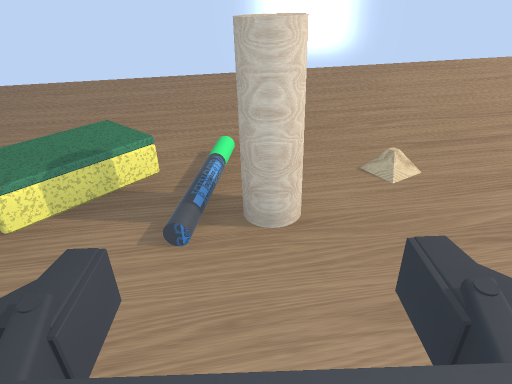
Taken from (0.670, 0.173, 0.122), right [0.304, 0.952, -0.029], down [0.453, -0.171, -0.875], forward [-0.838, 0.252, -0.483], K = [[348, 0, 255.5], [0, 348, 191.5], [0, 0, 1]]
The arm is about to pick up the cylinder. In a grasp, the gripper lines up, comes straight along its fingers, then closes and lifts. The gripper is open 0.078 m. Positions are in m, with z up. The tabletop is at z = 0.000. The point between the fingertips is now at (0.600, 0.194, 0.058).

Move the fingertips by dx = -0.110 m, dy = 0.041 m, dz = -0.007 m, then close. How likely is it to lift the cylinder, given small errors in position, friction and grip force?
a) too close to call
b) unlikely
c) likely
a

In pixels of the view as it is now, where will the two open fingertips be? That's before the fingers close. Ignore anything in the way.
(199, 143) and (333, 138)

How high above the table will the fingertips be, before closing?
0.051 m
